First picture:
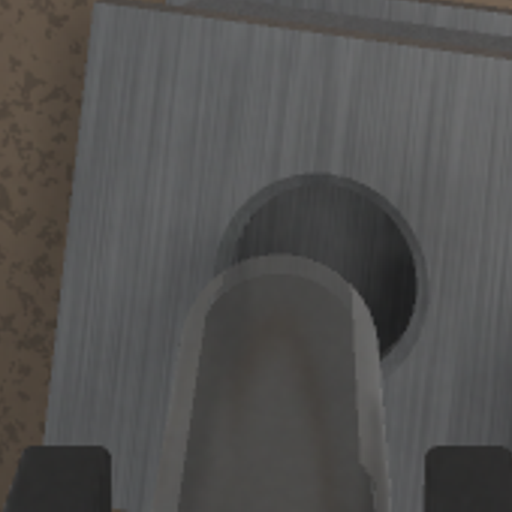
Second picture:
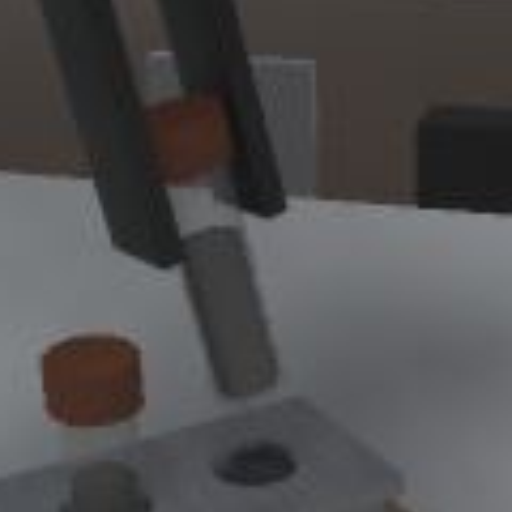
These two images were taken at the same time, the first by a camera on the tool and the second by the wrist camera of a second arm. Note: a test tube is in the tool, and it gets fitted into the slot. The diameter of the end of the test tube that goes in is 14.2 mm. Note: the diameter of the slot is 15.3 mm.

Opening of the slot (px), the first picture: [320, 284]
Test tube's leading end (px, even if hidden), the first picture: [279, 347]
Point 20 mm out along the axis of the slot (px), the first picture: [268, 364]
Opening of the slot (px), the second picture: [255, 463]
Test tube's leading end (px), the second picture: [250, 387]
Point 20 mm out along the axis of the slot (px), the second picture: [249, 369]
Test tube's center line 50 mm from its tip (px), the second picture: [179, 141]
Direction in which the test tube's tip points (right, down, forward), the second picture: [0.22, 0.91, 0.36]
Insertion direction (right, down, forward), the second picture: [0.02, 0.94, 0.33]
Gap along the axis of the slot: 16.3 mm
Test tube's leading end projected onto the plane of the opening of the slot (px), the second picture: [255, 463]
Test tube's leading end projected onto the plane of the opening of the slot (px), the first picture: [320, 284]

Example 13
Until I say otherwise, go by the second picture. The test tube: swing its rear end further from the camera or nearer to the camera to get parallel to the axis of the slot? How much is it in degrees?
Further, 1.0°

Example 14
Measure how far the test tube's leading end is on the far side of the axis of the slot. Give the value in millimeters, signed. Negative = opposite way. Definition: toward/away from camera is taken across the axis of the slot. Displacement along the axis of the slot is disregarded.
0.0

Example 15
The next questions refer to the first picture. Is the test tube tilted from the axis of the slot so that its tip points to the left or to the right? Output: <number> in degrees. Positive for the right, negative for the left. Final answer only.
-10.5

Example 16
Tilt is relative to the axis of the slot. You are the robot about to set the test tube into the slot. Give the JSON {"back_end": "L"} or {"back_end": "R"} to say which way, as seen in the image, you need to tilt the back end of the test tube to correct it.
{"back_end": "L"}

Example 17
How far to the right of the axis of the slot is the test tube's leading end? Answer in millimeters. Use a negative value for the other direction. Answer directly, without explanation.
0.0
